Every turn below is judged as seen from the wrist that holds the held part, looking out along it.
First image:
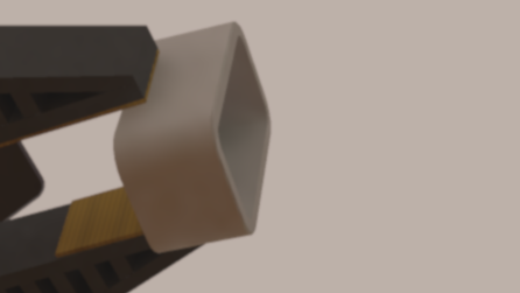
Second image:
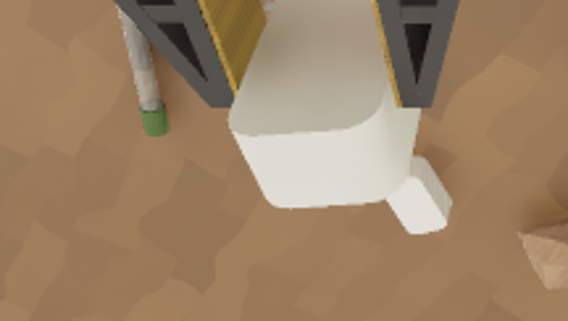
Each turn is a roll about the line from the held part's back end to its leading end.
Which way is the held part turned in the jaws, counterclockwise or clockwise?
Counterclockwise
